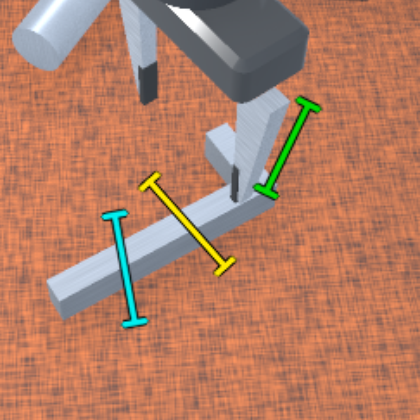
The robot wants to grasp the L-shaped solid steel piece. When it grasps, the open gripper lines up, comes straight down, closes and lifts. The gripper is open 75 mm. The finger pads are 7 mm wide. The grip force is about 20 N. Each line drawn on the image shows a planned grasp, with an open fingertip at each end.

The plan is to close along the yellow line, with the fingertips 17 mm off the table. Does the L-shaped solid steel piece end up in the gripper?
Yes
